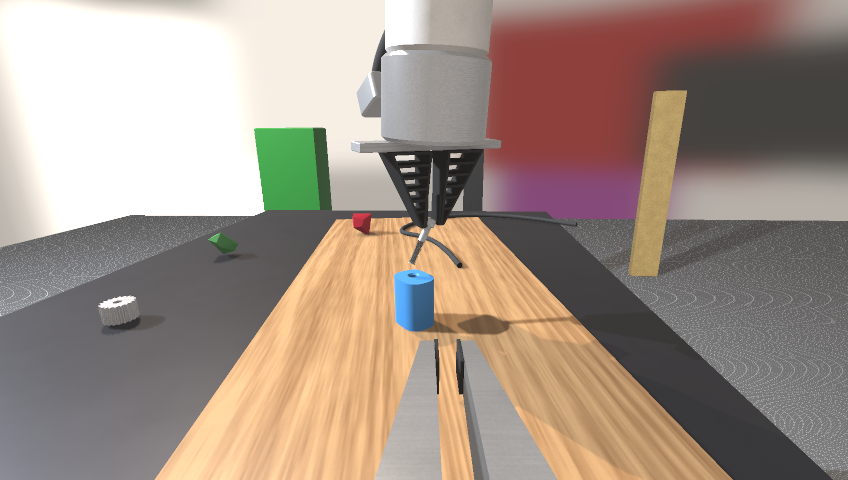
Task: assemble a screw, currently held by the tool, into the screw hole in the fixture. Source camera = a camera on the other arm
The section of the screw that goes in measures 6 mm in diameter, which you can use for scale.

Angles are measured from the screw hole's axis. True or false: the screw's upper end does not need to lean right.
true

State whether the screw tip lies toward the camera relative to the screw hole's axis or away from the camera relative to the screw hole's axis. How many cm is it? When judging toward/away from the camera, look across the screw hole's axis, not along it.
Toward, 0.02 cm

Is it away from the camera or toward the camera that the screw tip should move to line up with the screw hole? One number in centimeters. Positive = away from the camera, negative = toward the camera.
0.02

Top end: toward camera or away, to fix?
toward

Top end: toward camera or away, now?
away

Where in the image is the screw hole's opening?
[413, 275]

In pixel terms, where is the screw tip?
[411, 263]

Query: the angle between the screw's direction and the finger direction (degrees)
31°

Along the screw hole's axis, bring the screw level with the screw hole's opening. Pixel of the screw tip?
[411, 275]

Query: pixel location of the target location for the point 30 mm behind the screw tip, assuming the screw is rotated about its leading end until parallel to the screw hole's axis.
[410, 225]
